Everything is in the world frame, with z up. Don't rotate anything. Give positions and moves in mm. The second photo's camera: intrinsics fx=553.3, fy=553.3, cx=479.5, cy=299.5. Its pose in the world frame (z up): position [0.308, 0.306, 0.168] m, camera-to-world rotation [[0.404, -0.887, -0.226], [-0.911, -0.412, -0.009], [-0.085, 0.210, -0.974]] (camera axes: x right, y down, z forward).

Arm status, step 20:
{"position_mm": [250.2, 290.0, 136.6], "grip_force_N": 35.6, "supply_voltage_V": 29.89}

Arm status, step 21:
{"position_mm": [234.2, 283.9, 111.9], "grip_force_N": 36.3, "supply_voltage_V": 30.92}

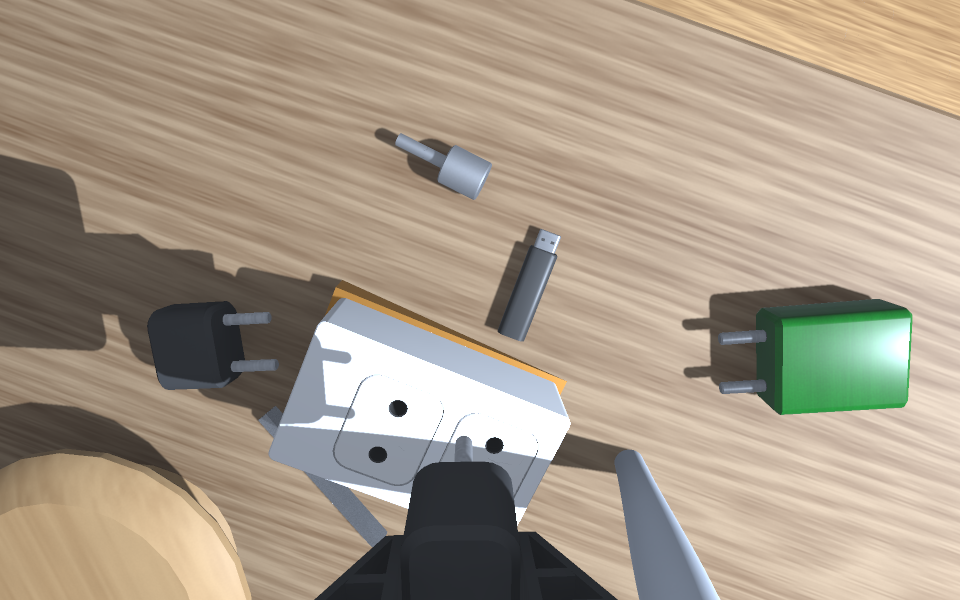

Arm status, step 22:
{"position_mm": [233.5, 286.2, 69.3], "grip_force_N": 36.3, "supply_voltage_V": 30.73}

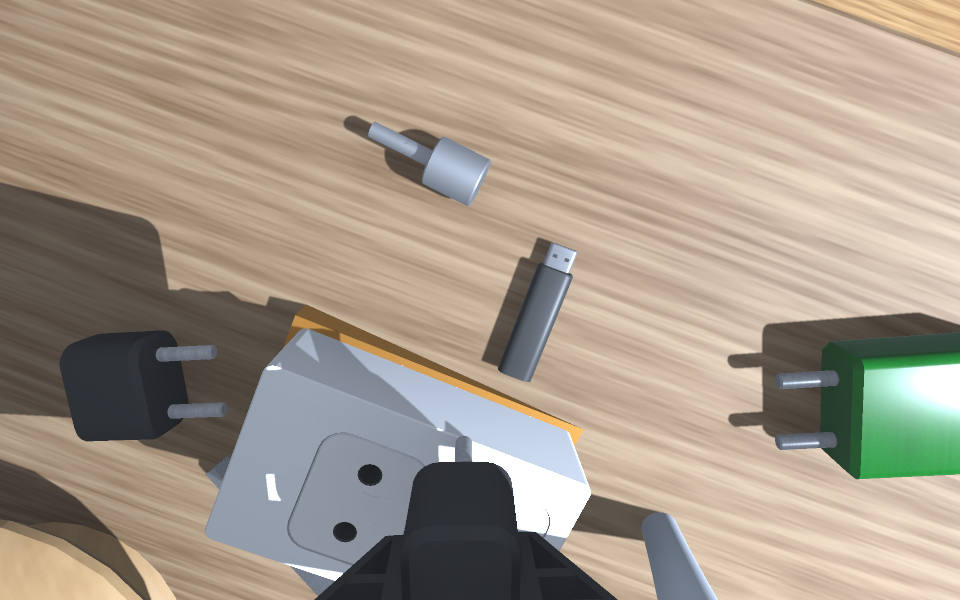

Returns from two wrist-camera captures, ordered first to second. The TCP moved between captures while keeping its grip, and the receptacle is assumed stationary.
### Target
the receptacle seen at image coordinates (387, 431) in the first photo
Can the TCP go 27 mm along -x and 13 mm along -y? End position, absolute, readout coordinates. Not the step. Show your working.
Now at [233.5, 286.2, 69.3]
Move by [-27.0, -13.0, 0.0]
x: 233.5 - 27.0 = 206.5
y: 286.2 - 13.0 = 273.2
z: 69.3 + 0.0 = 69.3
=> [206.5, 273.2, 69.3]
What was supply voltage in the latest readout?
30.73 V
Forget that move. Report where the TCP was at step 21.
[234.2, 283.9, 111.9]
